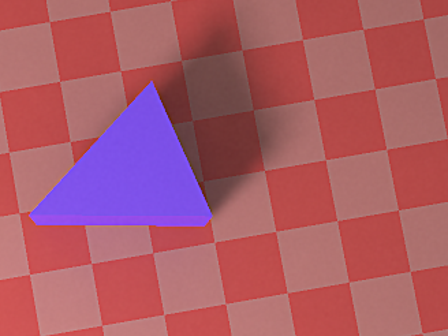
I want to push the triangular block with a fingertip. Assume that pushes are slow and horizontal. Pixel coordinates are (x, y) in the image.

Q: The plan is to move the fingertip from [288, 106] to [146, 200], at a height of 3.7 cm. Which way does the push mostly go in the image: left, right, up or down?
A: left

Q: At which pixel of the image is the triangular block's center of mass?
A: [130, 177]

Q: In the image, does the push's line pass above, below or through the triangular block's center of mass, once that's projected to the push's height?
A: Below it

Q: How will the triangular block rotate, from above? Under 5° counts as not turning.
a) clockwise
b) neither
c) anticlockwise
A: a
